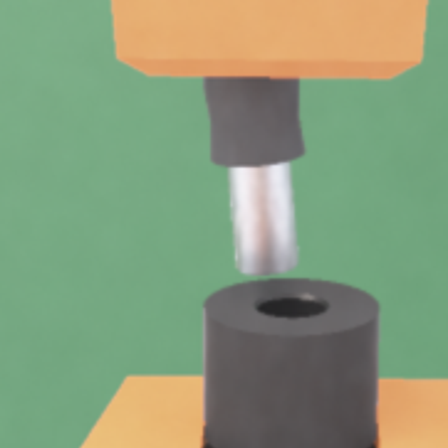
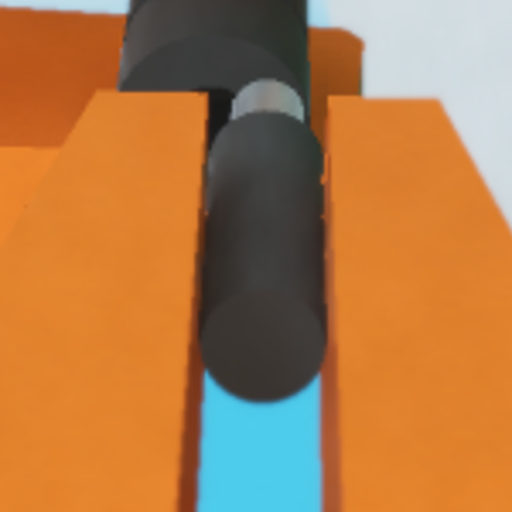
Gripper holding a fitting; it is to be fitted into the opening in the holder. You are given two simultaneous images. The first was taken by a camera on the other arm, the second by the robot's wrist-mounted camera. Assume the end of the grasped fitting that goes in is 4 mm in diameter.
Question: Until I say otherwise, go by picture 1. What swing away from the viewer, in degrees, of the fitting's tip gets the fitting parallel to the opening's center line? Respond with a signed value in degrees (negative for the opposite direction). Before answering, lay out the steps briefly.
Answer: Tip at (267, 266)
10 mm back along its center line: (254, 114)
If it were straight, that would be at (268, 113)
The difference has a component of 0.1 px away from the viewer
At about 3.68 px/mm, that's 0.1 / 3.68 = 0.0 mm
Its rear end leans asin(0.0 / 10) = 0° that way
Answer: 0
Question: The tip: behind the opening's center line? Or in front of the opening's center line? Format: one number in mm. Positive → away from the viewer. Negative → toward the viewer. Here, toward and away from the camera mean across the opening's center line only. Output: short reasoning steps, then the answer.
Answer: Picture 1: tip at (267, 266), opening at (291, 305)
Picture 2: tip at (267, 113), opening at (211, 125)
Let g be the gap along the axis, d the offset away from picture 1's camera, and s the offset to the right in picture 1
s ≈ -1.5 mm
In picture 1 it looks 2.5 mm out along the axis: 0.95 g + 0.33 d = 2.5
In picture 2 it looks 3.0 mm across the axis (right is positive): 1.0 d + 0.07 s = 3.0
Solving: g = 1.6 mm, d = 3.1 mm
Answer: 3.1
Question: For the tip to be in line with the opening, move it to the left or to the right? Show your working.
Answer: Tip at (267, 266), opening at (291, 305)
Gap along the axis ≈ 1.6 mm
Pushed straight in, it lands at (267, 289)
Its miss has a component of 24.1 px to the left
Scale that way ≈ 15.89 px/mm
Offset = 24.1 / 15.89 = 1.5 mm
Answer: right
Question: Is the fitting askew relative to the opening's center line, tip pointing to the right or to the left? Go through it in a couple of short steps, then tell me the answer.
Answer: Tip at (267, 266)
10 mm back along its center line: (254, 114)
If it were straight, that would be at (268, 113)
The difference has a component of 14.6 px to the left
At about 16.02 px/mm, that's 14.6 / 16.02 = 0.9 mm
Its rear end leans asin(0.9 / 10) = 5° that way, so its tip points to the right
Answer: right
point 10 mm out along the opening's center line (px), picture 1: (293, 150)
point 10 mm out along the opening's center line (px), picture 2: (205, 212)
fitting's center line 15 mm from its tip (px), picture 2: (265, 224)
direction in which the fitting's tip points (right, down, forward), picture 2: [0.01, -0.22, 0.97]
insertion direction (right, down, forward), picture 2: [0.01, -0.31, 0.95]
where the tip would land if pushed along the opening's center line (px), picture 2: (268, 100)
